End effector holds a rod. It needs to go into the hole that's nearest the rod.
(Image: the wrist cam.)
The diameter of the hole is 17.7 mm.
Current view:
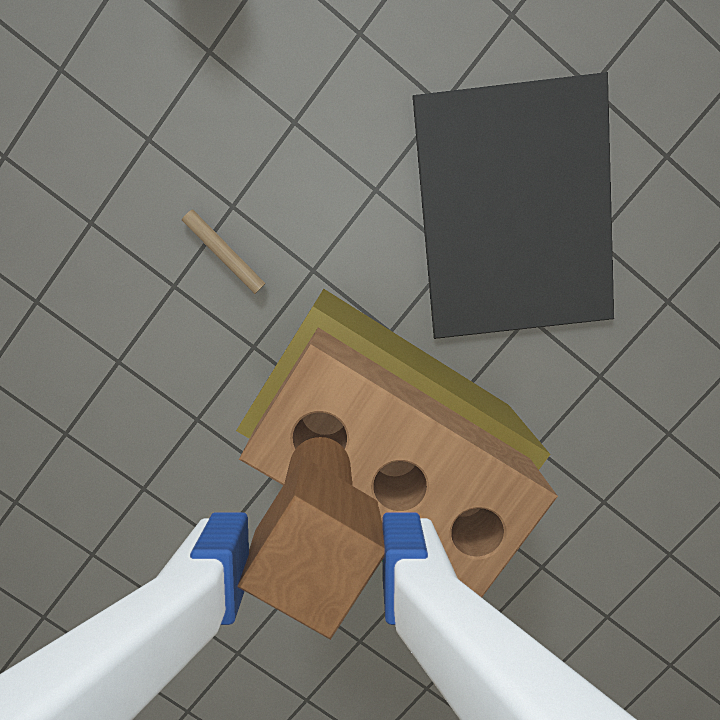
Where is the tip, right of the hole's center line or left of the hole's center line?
right
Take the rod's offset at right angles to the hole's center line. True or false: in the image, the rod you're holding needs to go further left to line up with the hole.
True
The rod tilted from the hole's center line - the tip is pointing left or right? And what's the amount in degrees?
left, 1.4°
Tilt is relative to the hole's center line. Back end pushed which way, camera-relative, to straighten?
Away from the camera.
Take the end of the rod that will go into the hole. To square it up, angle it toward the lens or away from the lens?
Toward the lens
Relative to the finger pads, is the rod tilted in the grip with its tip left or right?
left
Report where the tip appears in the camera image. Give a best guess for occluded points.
(320, 465)
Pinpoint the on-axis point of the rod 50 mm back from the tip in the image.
(315, 532)
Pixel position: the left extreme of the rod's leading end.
(294, 461)
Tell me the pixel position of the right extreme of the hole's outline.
(346, 443)
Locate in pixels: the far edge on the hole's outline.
(315, 464)
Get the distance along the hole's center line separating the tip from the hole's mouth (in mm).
22.9 mm
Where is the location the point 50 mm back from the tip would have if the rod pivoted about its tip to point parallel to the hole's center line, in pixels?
(304, 556)
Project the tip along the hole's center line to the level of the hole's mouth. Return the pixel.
(324, 439)
